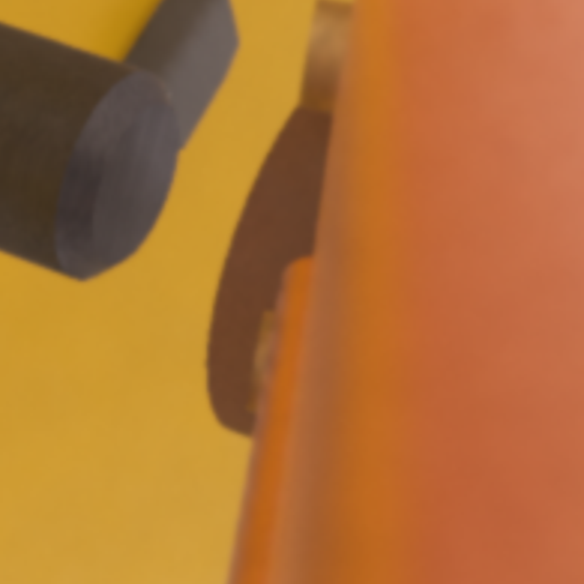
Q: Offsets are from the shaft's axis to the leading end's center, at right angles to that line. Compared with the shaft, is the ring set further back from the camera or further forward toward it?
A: Further back
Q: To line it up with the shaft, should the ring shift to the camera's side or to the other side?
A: the camera's side
